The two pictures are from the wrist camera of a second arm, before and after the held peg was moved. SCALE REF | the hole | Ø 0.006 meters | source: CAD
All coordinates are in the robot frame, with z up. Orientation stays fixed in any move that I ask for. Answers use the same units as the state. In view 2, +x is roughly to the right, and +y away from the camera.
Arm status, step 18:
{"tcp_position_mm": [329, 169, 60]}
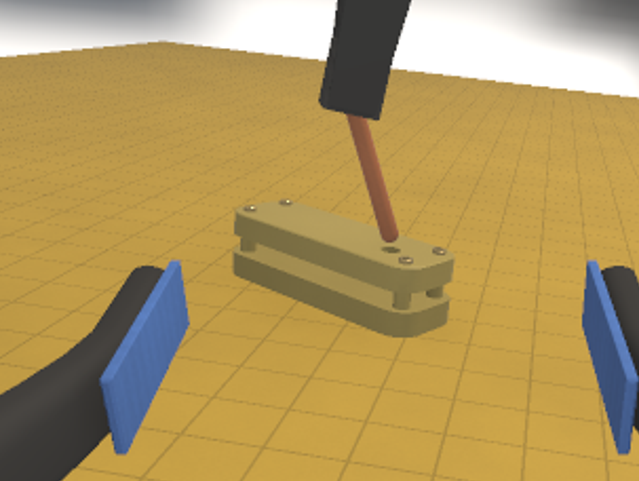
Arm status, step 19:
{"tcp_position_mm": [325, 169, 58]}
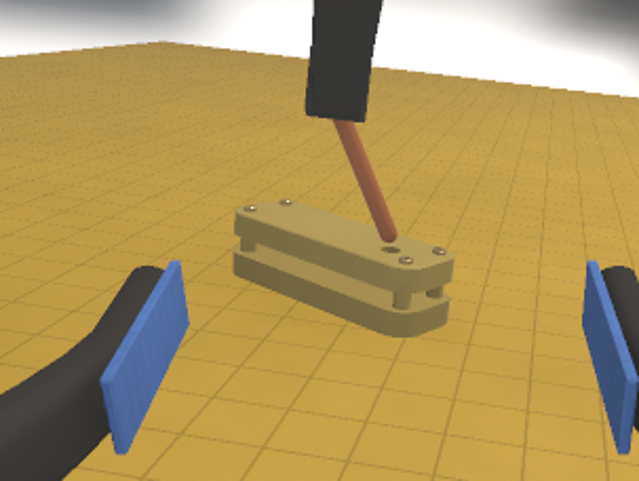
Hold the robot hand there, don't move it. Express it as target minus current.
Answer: [0, 0, 0]
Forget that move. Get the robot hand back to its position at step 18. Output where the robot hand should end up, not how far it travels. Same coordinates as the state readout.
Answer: [329, 169, 60]
